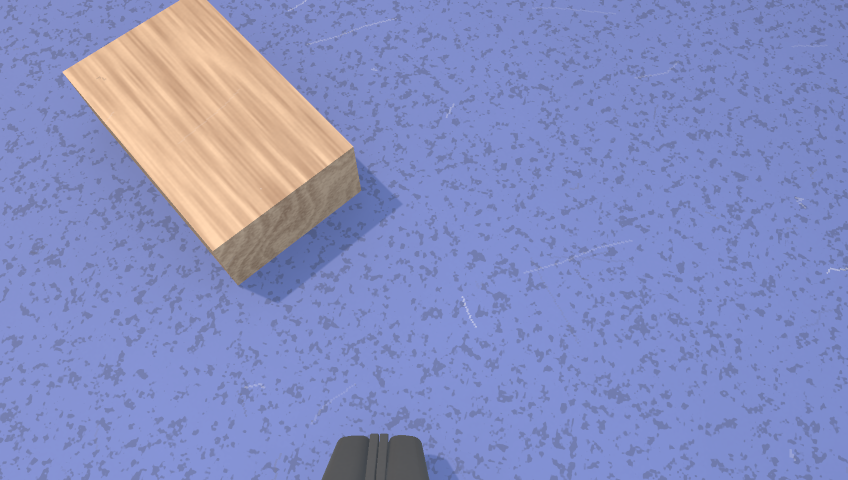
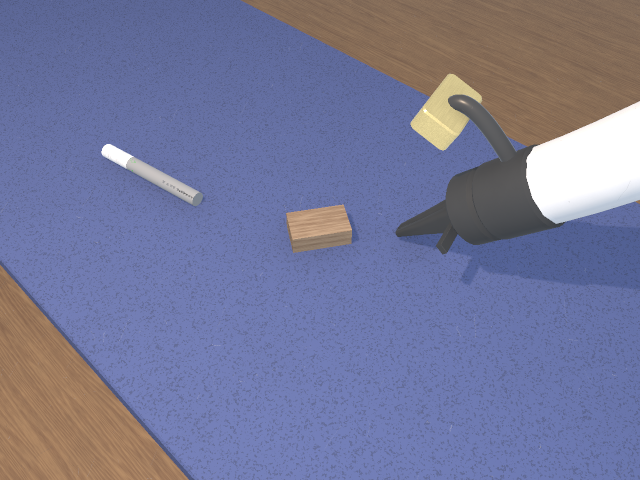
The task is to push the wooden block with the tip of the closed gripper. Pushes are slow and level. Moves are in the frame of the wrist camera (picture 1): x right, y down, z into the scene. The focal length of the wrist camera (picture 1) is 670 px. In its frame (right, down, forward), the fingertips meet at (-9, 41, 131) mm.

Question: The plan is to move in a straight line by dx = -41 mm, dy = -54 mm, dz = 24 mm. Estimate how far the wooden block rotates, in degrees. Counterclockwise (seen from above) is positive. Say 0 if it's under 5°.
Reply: -19

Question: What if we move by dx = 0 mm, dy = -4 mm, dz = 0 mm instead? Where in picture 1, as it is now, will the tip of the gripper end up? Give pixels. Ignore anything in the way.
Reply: (379, 425)

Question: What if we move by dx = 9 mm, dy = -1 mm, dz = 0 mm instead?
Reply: (426, 443)
